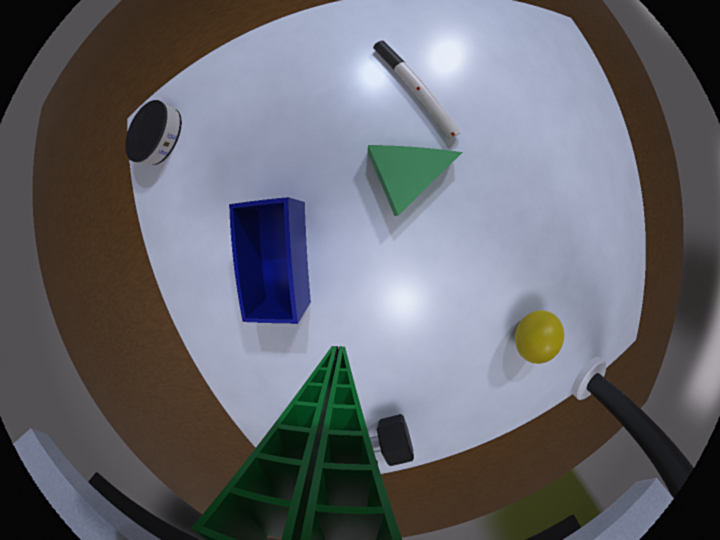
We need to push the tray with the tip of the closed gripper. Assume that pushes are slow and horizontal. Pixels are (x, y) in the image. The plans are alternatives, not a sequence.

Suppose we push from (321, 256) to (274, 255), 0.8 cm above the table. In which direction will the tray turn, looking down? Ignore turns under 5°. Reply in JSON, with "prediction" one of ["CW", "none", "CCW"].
{"prediction": "none"}

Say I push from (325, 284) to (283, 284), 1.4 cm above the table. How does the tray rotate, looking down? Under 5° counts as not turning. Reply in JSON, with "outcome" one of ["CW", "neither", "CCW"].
{"outcome": "CW"}

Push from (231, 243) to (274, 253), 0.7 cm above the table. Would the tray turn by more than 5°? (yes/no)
no

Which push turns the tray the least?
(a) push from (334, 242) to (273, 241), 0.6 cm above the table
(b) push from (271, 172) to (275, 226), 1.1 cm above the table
(b)

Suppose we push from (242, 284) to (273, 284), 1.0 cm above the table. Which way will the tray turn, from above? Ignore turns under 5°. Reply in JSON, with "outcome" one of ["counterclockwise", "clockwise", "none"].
{"outcome": "counterclockwise"}

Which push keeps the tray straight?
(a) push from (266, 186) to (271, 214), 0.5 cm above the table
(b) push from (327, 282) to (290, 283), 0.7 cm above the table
(a)
